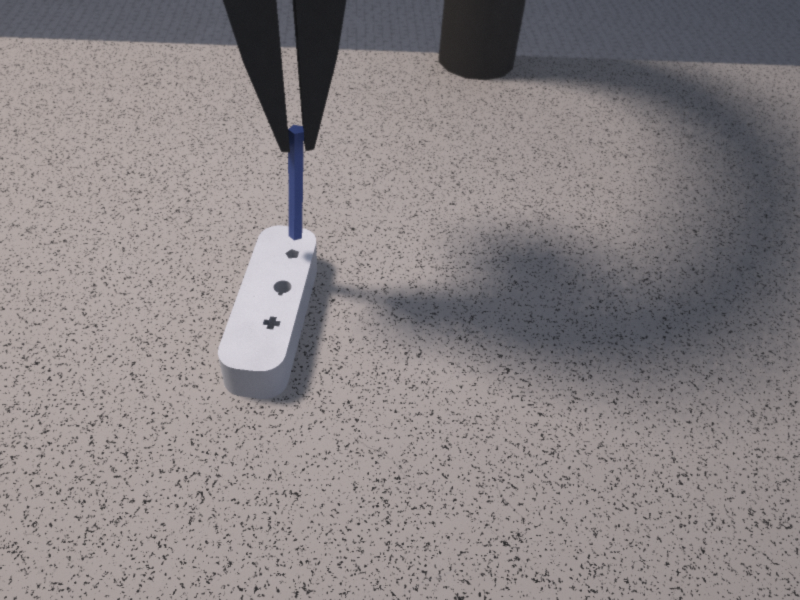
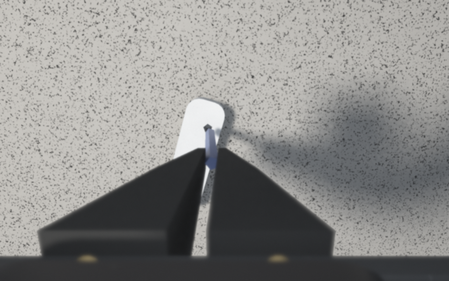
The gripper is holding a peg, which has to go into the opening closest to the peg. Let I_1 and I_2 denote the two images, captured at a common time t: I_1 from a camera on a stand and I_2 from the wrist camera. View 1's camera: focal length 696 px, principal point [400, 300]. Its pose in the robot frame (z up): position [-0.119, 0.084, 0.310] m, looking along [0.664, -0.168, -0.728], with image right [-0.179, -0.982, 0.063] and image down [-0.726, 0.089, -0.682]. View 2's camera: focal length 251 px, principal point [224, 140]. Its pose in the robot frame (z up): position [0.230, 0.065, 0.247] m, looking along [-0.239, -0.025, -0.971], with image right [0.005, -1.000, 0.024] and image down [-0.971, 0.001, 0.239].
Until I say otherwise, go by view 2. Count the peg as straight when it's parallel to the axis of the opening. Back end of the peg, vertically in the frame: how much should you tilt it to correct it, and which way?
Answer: 2°, up

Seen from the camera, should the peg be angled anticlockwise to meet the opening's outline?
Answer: No

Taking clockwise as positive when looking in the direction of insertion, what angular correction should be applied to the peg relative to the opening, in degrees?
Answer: 16°

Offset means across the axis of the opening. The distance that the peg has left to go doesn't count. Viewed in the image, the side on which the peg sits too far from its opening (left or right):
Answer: Right

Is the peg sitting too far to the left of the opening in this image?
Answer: No
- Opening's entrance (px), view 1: [292, 254]
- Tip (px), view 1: [295, 235]
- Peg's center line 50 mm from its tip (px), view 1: [296, 165]
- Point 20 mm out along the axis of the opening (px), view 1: [290, 228]
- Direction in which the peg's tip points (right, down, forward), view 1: [-0.12, 0.66, 0.74]
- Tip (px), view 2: [210, 132]
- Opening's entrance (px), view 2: [207, 128]
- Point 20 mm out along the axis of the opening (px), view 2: [206, 133]
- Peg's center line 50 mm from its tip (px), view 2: [211, 151]
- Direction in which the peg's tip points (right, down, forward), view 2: [-0.07, -0.27, 0.96]
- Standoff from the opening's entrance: 14.9 mm
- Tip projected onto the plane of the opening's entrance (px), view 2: [210, 129]
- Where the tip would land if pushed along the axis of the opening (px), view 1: [296, 254]

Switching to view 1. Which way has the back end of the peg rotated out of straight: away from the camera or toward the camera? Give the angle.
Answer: Toward the camera, 2°
